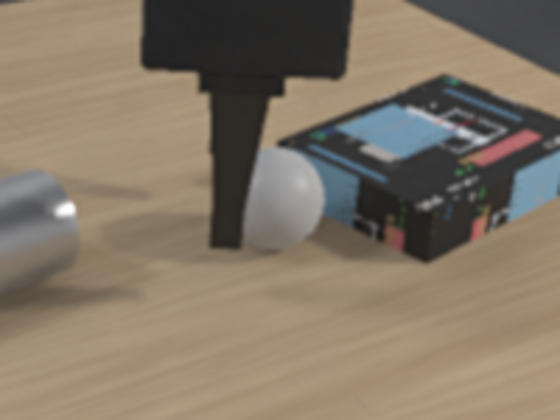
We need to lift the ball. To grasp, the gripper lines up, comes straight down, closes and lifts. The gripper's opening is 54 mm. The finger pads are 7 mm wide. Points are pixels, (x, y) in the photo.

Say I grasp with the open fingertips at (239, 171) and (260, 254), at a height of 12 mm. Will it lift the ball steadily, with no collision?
Yes
